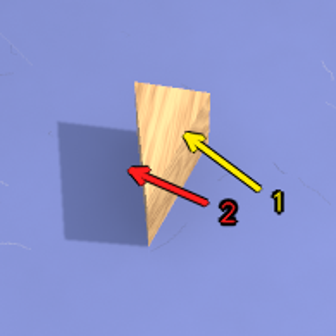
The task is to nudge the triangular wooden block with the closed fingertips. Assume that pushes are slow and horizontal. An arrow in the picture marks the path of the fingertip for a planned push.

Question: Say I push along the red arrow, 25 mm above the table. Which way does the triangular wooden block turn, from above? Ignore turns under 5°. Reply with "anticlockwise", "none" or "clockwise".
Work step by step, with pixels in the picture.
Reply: The push goes from (205, 202) to (131, 170).
In the picture, it goes mostly left.
The center of mass is at (164, 148). Projected to the push's height, it's at (164, 142).
The push's line passes below the center of mass.
Pushing left, below the center of mass, turns it clockwise.
Answer: clockwise
